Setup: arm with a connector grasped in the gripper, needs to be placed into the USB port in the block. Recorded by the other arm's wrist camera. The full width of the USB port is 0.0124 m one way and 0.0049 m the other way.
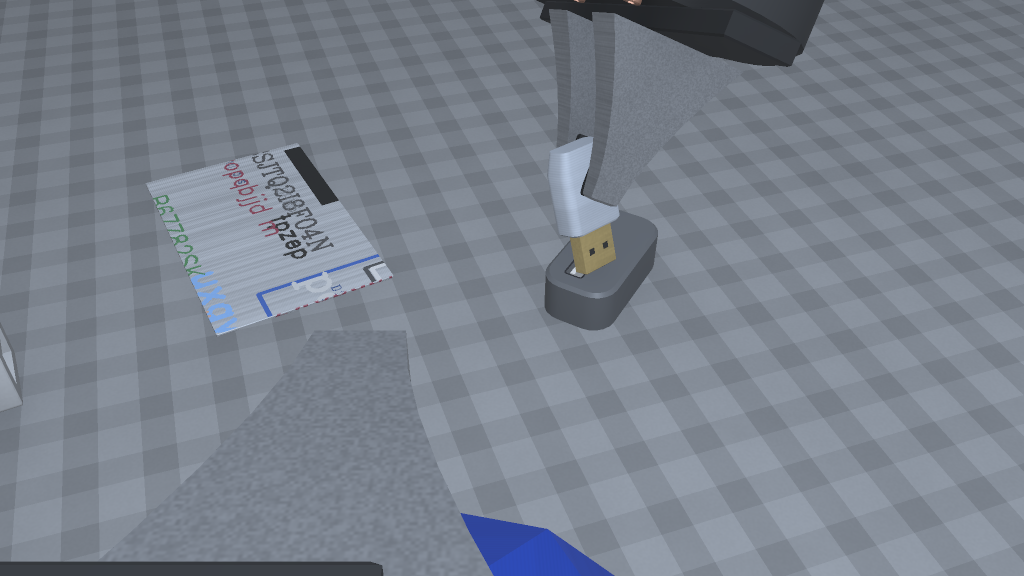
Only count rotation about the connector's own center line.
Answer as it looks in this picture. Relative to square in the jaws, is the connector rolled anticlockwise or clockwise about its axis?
anticlockwise

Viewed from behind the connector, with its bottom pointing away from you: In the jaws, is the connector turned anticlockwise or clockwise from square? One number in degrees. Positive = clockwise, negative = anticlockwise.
-21

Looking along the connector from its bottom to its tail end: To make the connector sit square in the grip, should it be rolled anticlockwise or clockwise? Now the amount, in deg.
anticlockwise, 21°
